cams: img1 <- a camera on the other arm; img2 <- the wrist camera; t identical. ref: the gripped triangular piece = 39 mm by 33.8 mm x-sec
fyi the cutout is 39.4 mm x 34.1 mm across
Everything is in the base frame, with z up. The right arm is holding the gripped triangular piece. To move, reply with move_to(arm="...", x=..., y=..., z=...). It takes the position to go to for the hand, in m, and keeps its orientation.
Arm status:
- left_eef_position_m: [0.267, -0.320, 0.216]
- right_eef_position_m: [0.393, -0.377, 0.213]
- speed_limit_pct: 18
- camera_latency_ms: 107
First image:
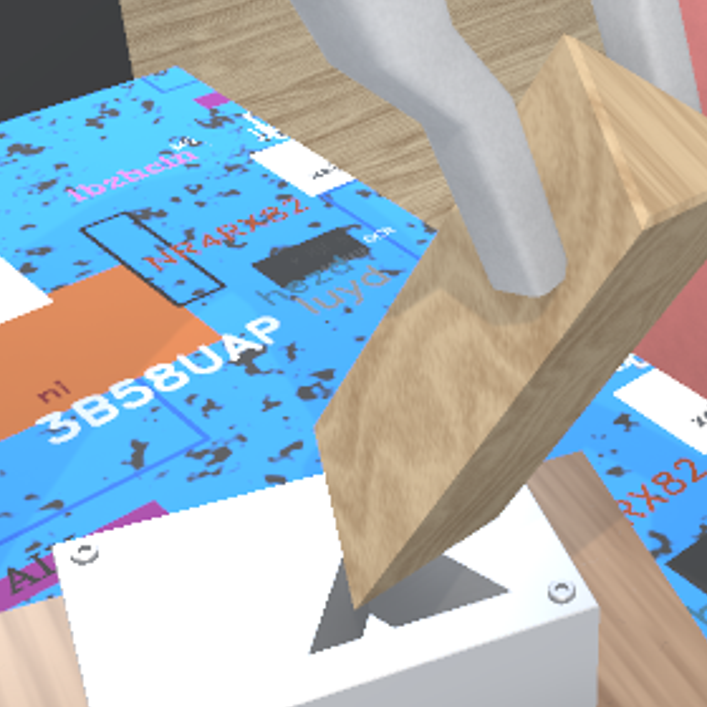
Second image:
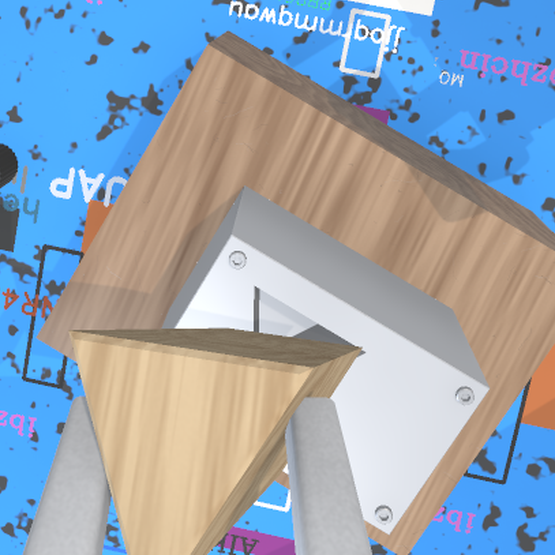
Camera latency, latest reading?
107 ms
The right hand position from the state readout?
[0.393, -0.377, 0.213]
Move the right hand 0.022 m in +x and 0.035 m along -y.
move_to(arm="right", x=0.415, y=-0.412, z=0.213)
